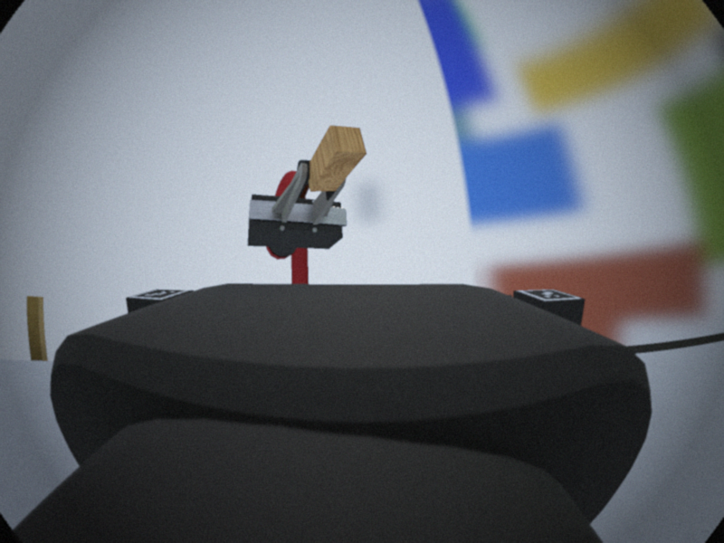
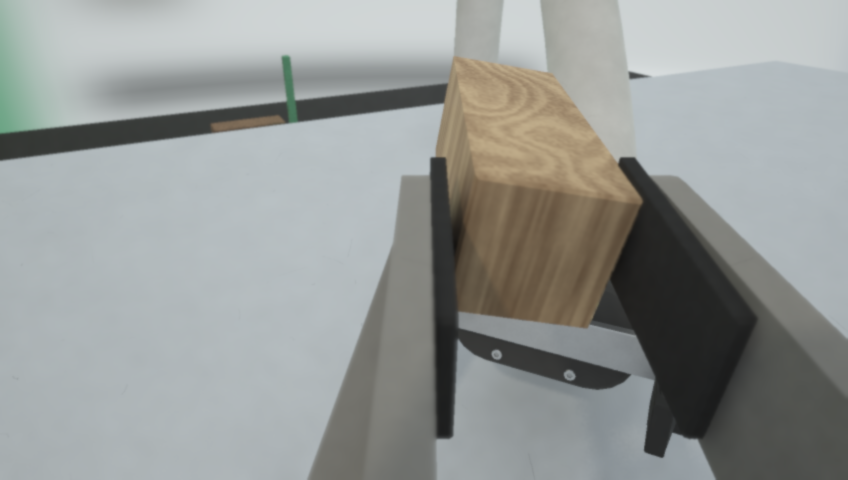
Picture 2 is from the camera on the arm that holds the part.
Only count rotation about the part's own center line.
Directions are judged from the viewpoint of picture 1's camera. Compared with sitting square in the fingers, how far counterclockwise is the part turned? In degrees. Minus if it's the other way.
+10
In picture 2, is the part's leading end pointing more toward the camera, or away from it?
Away
